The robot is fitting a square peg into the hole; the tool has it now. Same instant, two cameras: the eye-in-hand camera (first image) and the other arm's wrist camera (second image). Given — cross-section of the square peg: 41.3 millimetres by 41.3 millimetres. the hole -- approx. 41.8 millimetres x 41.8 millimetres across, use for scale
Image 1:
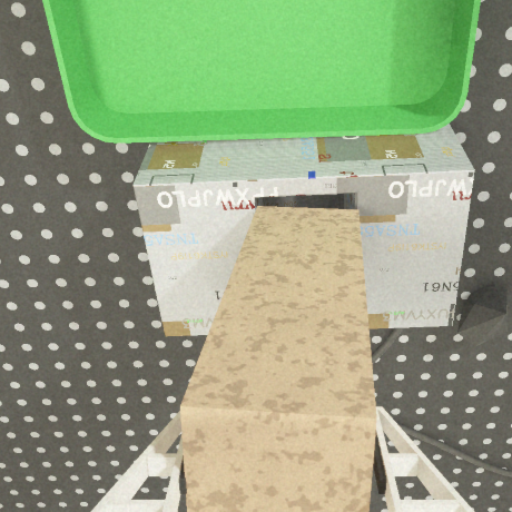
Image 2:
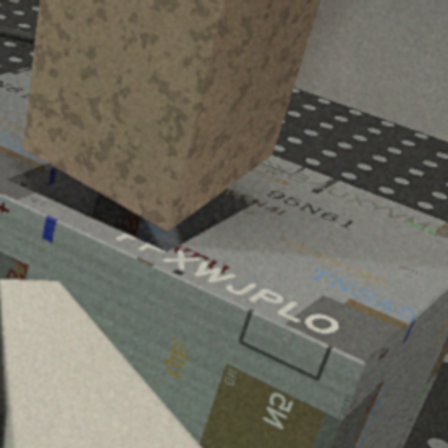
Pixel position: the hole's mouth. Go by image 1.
(305, 238)

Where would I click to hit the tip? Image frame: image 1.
(306, 254)

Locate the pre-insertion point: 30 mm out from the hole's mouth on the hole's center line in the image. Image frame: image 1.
(308, 281)

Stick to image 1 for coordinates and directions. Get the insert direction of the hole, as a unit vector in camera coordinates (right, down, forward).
[0.00, -0.57, 0.82]

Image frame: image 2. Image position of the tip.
(148, 151)

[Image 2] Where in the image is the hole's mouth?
(134, 190)

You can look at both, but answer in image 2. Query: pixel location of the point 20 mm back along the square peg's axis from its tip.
(164, 75)

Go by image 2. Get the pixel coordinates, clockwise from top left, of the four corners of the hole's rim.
(12, 179), (108, 141), (253, 201), (165, 249)

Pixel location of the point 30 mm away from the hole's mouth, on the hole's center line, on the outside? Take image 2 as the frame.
(165, 65)

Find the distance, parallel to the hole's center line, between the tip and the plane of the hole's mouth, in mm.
9.4 mm

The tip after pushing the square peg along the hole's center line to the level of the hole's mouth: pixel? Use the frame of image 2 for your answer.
(138, 189)

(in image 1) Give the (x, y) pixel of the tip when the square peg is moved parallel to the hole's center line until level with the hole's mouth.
(305, 241)

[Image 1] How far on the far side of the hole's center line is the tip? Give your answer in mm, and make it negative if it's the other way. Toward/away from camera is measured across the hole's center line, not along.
+1.7

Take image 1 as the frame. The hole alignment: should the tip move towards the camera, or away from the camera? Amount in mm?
1.7 mm towards

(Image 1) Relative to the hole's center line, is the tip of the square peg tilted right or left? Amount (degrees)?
4 deg right

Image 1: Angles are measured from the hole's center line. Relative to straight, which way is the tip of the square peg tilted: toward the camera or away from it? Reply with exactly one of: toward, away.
away

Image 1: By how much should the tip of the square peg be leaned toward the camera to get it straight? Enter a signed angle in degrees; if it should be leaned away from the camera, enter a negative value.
13°

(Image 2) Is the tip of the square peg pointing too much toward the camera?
No

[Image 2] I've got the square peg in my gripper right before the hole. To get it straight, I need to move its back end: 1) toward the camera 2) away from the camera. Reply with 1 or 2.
2

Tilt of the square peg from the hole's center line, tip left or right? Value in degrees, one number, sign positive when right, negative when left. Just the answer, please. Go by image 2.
+2

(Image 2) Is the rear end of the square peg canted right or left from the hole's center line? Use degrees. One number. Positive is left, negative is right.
+2
